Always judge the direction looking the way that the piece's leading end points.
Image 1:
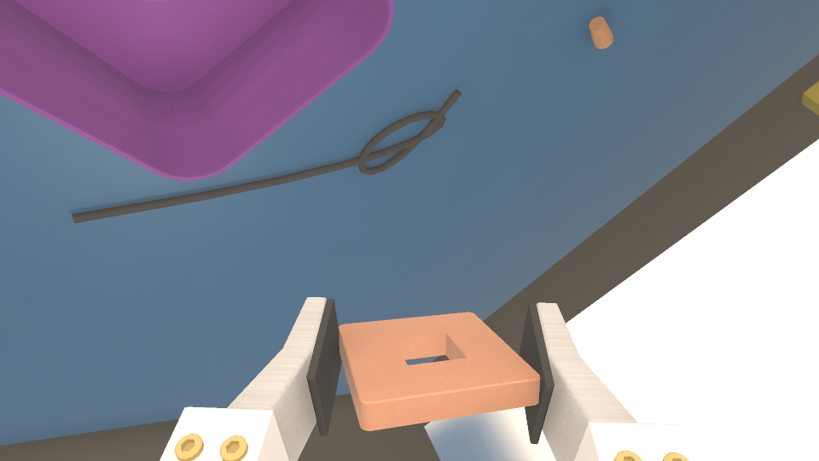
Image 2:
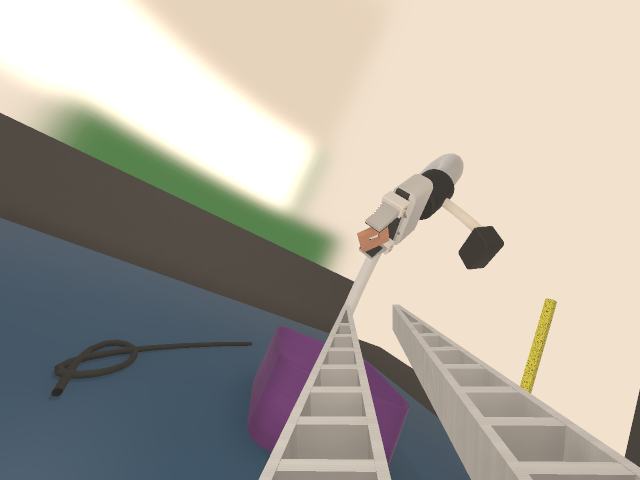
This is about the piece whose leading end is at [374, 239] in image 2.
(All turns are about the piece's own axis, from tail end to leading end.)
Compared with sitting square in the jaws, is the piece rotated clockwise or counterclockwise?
Clockwise
